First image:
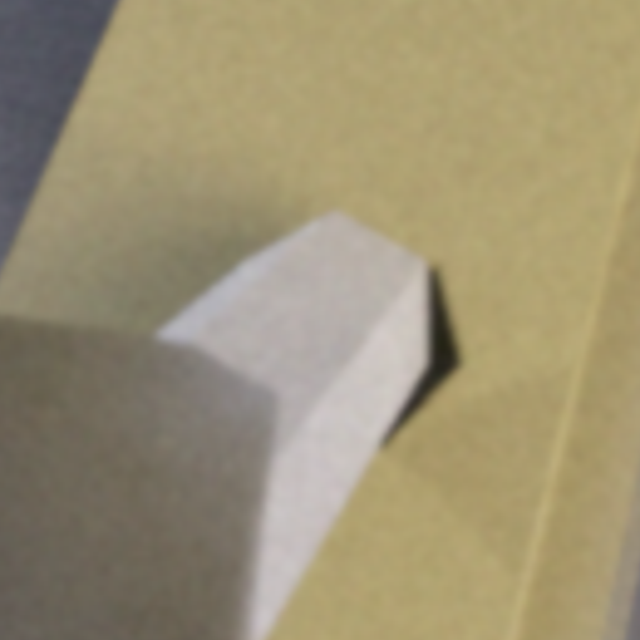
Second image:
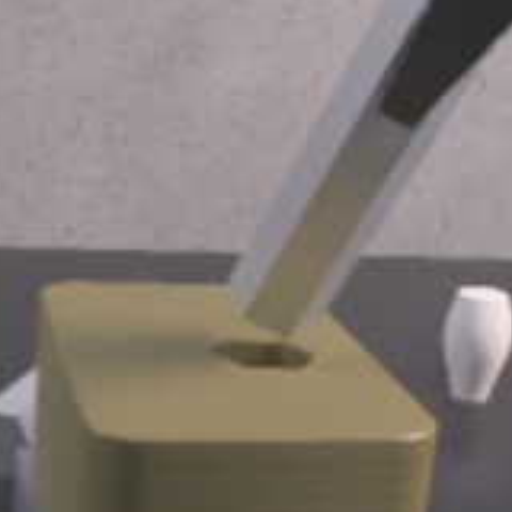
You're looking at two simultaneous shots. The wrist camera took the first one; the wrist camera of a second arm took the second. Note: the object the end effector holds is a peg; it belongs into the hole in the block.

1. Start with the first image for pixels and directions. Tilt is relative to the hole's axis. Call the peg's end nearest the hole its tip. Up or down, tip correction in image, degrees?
Down 33°
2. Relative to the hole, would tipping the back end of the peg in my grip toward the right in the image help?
No
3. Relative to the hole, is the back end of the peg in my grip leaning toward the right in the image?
Yes
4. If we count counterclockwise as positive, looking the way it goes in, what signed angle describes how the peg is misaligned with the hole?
-20°
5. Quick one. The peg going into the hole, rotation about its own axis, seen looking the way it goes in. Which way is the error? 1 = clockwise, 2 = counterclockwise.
1
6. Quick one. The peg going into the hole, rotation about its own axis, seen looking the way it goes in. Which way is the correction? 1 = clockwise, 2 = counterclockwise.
2
